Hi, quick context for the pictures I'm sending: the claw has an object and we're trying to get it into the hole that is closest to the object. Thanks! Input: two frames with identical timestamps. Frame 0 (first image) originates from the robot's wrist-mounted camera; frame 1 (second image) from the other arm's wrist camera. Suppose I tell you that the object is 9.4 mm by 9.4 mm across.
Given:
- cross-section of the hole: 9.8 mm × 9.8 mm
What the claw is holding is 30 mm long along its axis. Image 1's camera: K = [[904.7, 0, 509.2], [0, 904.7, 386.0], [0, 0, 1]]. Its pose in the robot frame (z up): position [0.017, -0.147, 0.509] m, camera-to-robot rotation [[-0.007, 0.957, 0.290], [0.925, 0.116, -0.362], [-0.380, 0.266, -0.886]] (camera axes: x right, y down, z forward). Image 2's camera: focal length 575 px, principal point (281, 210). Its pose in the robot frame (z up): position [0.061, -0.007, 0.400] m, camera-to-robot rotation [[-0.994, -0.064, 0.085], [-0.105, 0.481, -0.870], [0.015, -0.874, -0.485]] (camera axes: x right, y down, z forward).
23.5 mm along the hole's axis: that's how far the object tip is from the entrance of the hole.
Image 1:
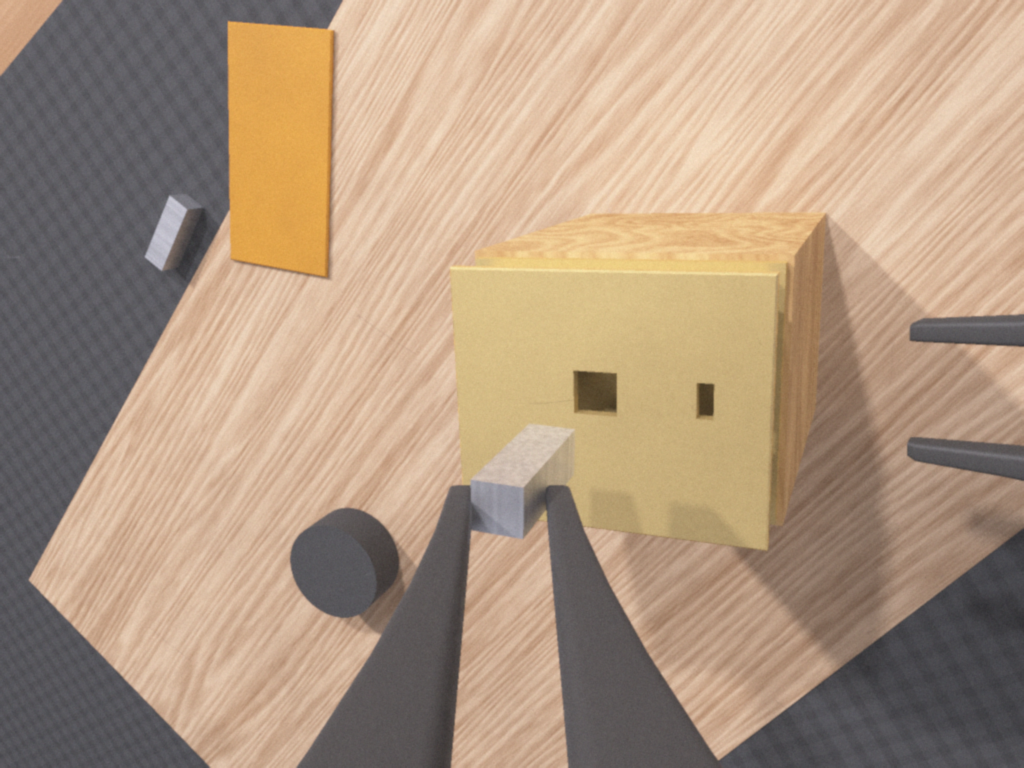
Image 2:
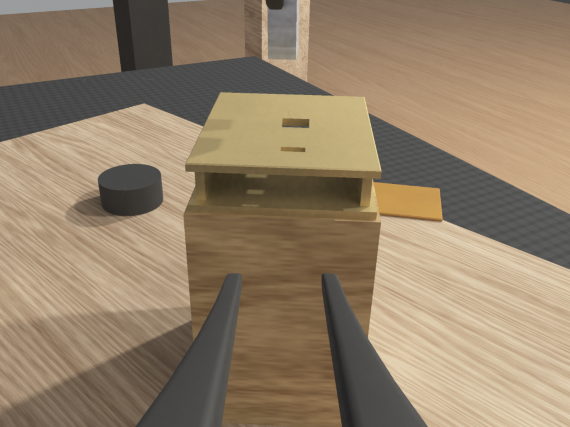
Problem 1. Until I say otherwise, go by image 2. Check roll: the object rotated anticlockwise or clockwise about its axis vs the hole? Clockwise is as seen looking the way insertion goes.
Clockwise
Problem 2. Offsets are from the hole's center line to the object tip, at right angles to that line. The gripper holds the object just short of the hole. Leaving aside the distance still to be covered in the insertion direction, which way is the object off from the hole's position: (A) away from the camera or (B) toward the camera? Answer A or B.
A
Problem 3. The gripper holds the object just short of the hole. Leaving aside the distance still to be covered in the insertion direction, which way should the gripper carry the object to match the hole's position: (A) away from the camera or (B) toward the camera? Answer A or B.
B
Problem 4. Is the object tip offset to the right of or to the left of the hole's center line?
Left
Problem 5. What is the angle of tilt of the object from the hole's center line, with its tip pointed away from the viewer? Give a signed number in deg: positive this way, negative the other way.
1.8
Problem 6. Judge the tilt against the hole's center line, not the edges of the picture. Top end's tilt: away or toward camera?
toward
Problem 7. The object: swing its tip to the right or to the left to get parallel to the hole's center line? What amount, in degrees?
Left, 0.7°
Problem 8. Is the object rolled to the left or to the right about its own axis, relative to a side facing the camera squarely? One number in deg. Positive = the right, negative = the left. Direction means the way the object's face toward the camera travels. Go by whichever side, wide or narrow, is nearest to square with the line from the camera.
-5.7
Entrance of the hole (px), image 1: (595, 393)
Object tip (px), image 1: (551, 448)
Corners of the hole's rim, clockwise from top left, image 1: (573, 370), (616, 373), (617, 416), (574, 413)
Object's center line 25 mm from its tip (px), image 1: (506, 498)
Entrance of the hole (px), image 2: (295, 123)
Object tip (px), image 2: (283, 55)
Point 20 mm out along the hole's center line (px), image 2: (297, 67)
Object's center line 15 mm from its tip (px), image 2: (283, 9)
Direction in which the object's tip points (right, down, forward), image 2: [0.00, 0.86, 0.51]
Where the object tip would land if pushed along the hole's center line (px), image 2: (282, 121)
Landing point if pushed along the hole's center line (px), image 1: (587, 413)
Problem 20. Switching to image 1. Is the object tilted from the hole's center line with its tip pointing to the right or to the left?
Left
